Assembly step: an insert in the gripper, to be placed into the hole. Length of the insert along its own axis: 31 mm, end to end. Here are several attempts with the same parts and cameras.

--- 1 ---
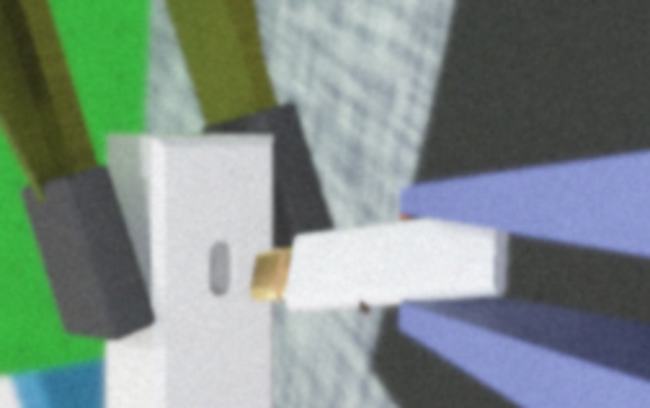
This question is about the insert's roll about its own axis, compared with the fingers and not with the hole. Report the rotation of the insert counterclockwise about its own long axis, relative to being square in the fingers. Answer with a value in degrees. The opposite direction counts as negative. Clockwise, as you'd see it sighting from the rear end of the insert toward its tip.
-30

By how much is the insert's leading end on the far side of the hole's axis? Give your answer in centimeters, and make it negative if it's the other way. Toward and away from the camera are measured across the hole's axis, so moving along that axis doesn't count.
-0.1

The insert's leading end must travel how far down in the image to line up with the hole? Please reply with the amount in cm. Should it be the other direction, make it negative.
0.0

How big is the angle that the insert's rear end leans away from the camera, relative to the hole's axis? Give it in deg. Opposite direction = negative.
18

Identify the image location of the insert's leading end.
[258, 276]

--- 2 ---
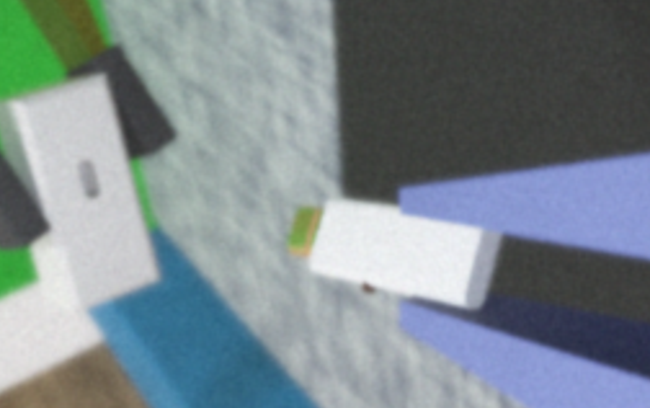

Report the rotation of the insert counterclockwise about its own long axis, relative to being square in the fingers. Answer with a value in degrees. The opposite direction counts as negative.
-20

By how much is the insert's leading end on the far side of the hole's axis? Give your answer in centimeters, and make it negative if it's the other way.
0.4

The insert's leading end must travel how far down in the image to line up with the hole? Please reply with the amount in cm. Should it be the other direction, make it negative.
-0.2

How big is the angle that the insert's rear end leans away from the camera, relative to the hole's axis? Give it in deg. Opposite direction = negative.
3

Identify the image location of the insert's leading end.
[298, 229]

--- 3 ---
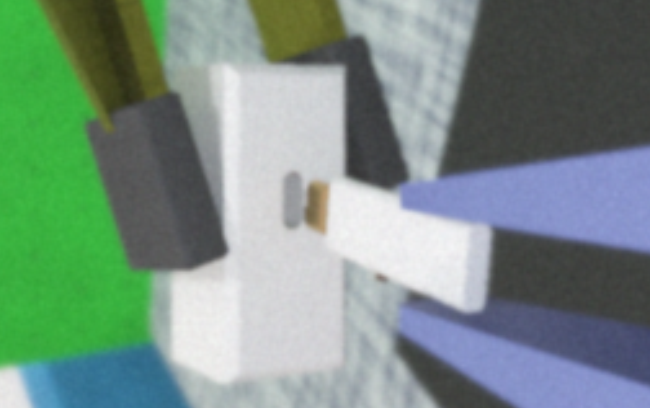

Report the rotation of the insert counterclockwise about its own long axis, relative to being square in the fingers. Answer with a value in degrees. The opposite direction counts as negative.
0

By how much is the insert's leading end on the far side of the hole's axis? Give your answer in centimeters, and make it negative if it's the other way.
0.2

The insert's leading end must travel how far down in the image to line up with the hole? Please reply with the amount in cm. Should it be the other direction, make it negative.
0.0

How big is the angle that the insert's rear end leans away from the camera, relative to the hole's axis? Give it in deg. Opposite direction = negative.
-1

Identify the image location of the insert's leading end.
[313, 203]

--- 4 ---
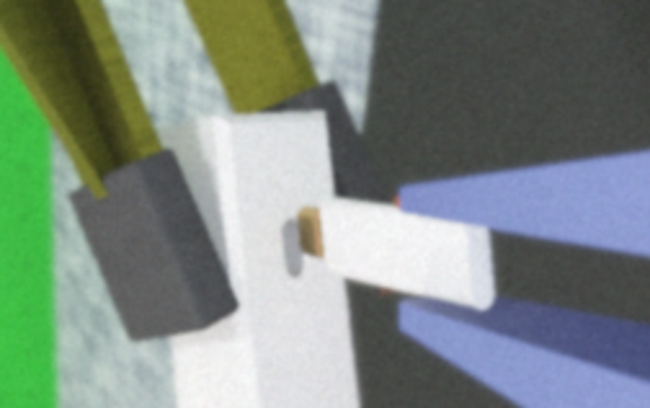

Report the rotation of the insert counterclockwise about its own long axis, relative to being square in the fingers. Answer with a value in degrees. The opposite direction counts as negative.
7

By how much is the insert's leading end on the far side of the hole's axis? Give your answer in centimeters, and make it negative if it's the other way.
0.1

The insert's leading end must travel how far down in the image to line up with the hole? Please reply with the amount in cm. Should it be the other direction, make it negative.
0.2

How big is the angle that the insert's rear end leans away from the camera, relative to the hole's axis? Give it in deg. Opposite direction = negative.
-7

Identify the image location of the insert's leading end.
[306, 230]

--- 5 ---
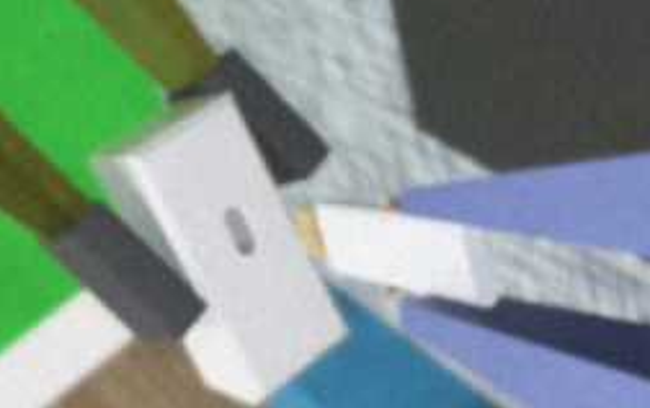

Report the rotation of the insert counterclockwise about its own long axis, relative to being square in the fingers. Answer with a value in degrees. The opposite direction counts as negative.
19

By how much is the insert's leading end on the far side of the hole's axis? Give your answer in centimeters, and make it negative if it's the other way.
0.1

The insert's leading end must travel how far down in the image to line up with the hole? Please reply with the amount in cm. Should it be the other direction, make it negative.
0.1

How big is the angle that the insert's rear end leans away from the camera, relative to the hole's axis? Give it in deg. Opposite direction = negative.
1

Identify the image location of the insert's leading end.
[306, 230]

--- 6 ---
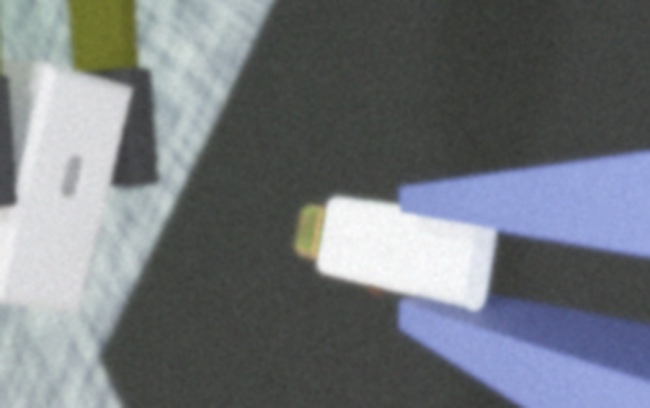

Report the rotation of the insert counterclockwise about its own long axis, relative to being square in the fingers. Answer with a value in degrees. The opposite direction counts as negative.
-12

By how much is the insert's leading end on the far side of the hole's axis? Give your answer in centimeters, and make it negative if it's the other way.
-0.1

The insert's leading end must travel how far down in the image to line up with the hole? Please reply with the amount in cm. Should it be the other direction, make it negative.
0.2

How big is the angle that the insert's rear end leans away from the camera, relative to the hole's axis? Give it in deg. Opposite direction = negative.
-14

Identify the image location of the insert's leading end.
[306, 230]

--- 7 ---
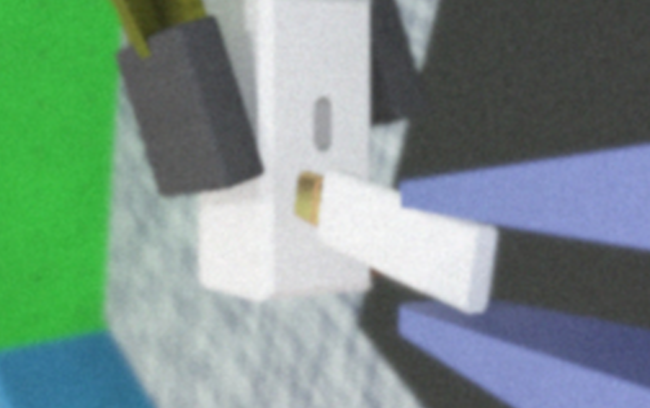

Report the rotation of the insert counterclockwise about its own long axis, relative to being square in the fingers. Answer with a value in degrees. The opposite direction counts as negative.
-1

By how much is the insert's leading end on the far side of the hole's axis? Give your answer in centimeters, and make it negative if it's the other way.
-0.5

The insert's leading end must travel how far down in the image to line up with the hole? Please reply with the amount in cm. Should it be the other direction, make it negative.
-0.9

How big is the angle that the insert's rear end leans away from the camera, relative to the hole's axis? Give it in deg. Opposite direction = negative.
-1

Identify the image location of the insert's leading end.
[303, 194]

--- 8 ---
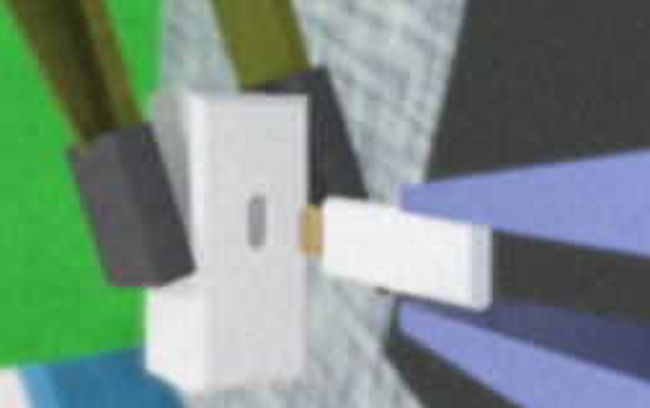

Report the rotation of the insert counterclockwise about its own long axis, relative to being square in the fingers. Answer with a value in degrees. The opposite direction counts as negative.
0

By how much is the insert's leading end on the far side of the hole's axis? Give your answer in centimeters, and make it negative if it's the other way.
0.0

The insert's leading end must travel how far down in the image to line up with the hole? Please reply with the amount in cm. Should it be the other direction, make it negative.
0.0

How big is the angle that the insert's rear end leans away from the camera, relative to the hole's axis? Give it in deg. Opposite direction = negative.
0

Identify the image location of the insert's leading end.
[306, 230]
